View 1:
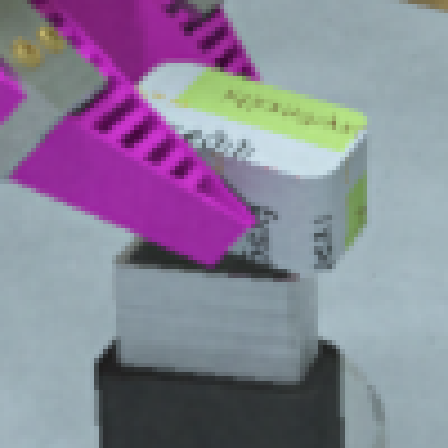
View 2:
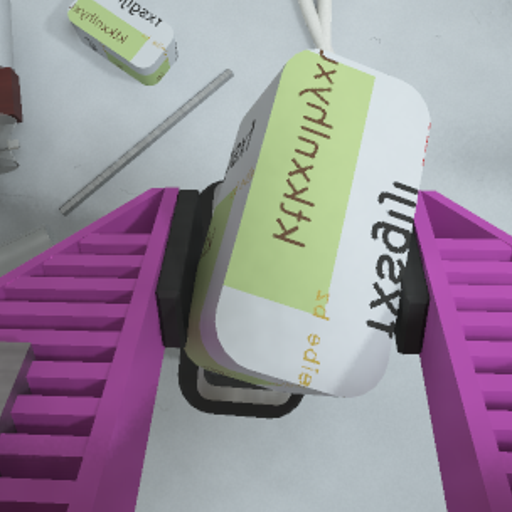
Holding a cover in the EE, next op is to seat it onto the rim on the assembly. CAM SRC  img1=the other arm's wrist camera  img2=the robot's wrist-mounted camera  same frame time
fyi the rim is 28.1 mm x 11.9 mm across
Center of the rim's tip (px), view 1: (215, 257)
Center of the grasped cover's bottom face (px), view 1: (244, 214)
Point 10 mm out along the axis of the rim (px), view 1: (212, 193)
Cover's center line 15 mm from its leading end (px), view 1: (242, 128)
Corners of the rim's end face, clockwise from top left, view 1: (138, 233), (319, 250), (297, 283), (109, 264)
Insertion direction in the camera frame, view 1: [-0.01, 0.93, 0.36]
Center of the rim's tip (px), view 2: (251, 288)
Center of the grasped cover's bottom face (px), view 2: (278, 240)
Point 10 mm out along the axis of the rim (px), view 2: (253, 284)
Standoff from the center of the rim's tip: 0.8 cm
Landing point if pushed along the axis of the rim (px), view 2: (274, 247)
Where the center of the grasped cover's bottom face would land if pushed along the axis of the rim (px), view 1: (246, 268)

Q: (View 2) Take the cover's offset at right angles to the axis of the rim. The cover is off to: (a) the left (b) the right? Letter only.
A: b

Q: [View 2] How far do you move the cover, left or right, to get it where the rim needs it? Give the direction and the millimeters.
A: 3 mm left

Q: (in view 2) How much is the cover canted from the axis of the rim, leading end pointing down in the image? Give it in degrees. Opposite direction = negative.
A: 4

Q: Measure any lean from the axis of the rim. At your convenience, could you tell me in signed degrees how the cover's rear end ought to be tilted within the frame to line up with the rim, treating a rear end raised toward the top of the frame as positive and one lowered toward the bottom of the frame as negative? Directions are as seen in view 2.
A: -4°

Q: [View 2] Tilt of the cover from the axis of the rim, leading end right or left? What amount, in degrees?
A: Left, 15°

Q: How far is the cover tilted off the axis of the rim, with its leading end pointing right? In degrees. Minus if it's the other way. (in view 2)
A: -15

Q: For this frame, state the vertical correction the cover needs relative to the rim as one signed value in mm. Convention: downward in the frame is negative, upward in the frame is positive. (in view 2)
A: -5 mm

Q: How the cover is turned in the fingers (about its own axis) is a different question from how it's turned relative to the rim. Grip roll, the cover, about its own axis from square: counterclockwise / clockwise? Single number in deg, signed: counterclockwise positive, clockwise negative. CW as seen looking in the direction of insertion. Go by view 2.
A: -14

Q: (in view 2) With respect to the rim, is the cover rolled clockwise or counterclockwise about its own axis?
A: Clockwise

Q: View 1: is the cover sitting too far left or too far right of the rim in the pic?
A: too far right

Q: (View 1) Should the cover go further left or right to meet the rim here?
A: left
